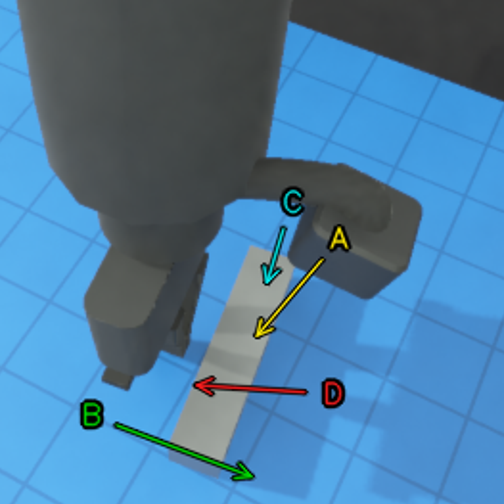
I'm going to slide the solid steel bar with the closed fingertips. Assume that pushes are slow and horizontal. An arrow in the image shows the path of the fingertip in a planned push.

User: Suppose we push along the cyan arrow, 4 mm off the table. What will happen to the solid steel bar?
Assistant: It slides along with almost no turn.
